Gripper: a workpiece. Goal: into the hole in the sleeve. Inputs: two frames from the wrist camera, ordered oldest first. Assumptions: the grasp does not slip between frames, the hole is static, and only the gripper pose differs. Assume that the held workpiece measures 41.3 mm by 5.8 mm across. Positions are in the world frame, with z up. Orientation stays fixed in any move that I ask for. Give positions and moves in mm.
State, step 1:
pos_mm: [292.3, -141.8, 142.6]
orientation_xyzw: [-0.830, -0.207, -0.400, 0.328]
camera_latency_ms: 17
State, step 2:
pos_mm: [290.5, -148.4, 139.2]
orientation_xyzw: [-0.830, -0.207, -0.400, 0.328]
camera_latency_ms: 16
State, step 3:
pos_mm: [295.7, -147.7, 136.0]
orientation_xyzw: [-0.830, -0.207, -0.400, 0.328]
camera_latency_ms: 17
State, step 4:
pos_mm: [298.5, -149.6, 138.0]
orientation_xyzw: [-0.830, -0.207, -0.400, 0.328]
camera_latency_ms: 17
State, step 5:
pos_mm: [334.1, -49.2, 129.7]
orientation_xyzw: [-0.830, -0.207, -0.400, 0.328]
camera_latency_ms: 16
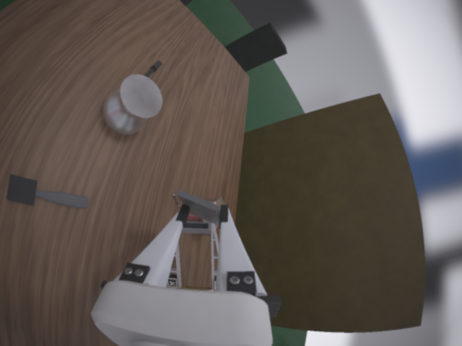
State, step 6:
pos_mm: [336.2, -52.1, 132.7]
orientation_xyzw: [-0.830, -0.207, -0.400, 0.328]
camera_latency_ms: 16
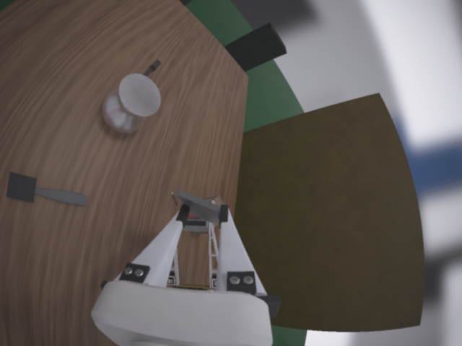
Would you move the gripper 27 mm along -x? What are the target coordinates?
[309.2, -52.1, 132.7]
